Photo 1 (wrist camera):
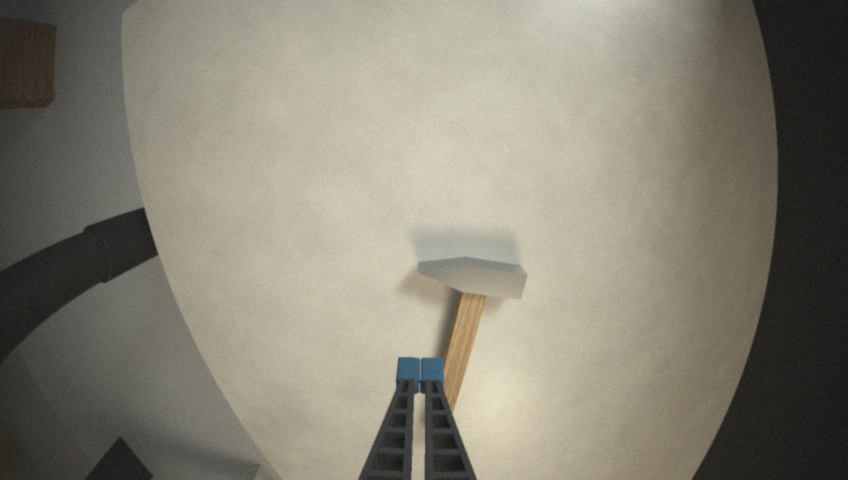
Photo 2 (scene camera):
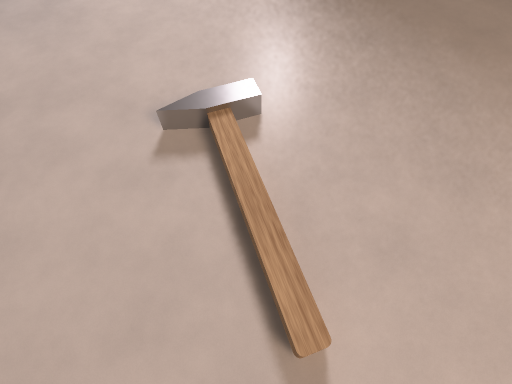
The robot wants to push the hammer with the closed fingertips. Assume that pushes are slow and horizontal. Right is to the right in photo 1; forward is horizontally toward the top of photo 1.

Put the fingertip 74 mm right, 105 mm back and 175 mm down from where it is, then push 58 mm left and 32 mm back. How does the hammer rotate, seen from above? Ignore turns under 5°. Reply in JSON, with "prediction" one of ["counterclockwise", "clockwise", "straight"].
{"prediction": "clockwise"}
